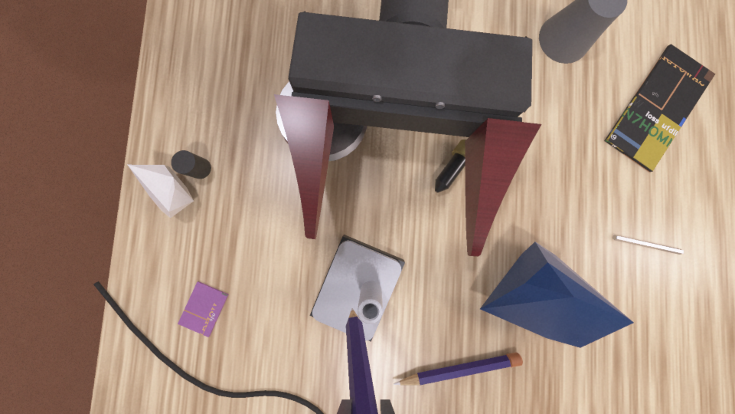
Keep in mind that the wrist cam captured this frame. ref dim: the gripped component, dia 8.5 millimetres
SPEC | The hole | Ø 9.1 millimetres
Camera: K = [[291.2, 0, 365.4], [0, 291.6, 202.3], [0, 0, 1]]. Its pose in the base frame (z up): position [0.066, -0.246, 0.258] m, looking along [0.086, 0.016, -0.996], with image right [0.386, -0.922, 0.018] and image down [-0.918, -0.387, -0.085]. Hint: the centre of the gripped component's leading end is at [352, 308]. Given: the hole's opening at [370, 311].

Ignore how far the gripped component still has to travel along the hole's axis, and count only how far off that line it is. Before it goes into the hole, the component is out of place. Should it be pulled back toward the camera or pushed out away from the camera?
Pushed out
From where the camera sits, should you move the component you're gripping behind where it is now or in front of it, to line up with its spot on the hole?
Behind
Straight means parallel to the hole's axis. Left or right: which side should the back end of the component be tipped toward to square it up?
Left
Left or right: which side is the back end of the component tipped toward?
Right
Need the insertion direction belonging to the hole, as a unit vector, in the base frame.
[0.14, 0.00, -0.99]
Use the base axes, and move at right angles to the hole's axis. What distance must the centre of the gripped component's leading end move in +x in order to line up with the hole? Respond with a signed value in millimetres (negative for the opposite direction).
+0.8
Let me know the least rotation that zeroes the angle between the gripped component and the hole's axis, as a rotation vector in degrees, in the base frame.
[-8, -1, -1]
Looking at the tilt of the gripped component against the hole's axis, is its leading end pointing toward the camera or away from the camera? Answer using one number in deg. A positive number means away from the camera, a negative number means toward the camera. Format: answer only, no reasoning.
-1
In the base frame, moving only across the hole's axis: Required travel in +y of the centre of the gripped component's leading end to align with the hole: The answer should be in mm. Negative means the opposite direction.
-10.6
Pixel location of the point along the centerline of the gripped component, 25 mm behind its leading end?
[354, 331]
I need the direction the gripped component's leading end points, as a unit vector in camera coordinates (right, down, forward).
[-0.10, -0.07, 0.99]
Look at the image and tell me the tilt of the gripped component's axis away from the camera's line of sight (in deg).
24°
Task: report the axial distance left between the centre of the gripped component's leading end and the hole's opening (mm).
4.4 mm
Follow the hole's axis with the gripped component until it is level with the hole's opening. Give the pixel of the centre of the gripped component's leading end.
[352, 305]
